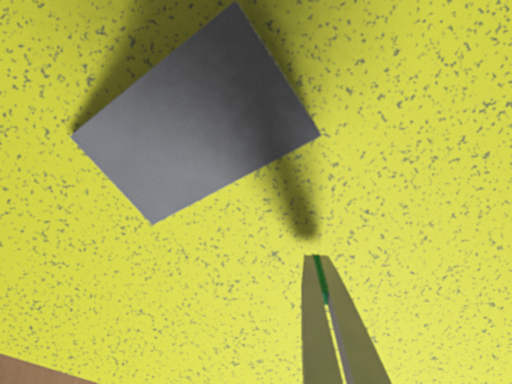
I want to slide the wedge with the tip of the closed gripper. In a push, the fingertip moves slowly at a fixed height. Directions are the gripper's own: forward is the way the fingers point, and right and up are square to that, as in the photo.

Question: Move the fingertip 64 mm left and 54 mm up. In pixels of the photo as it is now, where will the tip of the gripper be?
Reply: (174, 151)

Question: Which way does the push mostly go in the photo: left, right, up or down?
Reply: left

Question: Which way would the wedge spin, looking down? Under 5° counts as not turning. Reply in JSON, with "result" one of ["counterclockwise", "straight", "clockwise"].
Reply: {"result": "clockwise"}

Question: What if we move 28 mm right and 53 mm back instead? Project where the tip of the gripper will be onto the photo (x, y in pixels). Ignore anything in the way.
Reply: (415, 348)
